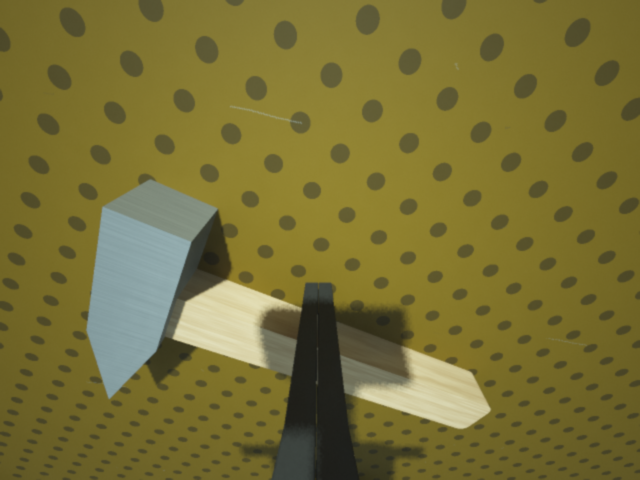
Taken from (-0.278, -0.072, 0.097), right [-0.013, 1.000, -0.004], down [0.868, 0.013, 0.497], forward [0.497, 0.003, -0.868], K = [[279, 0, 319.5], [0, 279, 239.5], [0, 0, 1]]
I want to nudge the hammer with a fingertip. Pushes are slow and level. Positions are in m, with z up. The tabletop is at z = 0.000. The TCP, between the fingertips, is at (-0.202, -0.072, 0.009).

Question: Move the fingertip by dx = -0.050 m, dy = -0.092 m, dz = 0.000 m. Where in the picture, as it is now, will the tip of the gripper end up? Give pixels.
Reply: (32, 171)

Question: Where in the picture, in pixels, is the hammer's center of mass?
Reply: (170, 297)

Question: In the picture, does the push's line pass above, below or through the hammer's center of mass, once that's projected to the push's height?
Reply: Above it

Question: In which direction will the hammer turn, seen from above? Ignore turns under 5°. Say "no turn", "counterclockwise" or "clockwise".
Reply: counterclockwise

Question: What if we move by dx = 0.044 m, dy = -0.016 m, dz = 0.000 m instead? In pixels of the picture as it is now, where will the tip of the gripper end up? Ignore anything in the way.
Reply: (284, 363)

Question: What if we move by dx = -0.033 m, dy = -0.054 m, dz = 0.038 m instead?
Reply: (87, 289)
